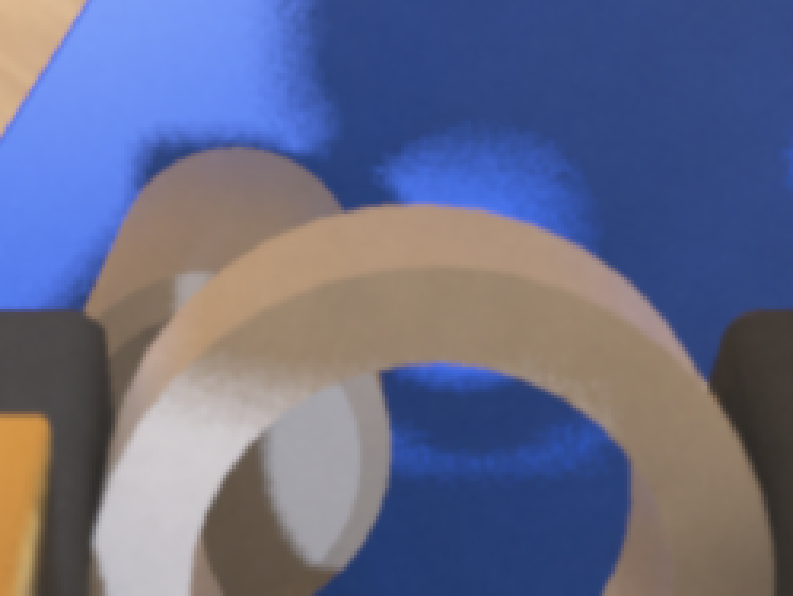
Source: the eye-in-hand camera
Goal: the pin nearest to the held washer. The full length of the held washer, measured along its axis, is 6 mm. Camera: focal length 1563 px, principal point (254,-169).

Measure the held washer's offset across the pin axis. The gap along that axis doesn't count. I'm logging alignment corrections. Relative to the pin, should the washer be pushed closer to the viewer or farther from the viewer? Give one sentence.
It should be pushed farther from the viewer.

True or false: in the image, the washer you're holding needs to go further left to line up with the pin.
True

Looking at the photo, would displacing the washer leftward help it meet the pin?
Yes

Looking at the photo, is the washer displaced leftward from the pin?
No

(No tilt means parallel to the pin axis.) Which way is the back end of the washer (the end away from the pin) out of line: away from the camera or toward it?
Away from the camera

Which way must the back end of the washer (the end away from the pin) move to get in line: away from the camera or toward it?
Toward it
